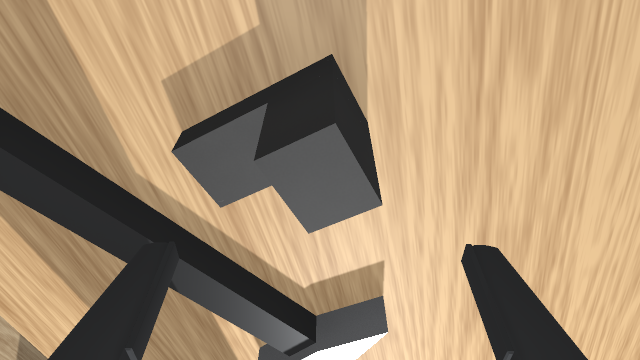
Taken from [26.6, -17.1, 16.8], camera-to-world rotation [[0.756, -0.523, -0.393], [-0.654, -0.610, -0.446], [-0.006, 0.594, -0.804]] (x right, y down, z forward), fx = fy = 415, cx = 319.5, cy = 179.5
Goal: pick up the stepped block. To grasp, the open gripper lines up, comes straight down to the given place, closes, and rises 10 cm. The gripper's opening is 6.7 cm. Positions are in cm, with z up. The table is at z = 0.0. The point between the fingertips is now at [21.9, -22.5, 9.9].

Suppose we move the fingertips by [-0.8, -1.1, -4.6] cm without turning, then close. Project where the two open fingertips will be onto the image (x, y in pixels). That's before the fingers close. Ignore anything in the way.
[226, 178] and [421, 179]

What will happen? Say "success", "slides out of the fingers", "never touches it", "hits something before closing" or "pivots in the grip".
success

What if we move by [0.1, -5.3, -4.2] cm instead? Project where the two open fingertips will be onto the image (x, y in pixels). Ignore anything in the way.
[326, 243] and [506, 244]

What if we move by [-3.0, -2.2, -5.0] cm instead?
[211, 221] and [386, 222]

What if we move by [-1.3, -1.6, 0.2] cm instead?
[195, 311] and [452, 313]

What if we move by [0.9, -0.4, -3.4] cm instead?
[237, 160] and [464, 161]
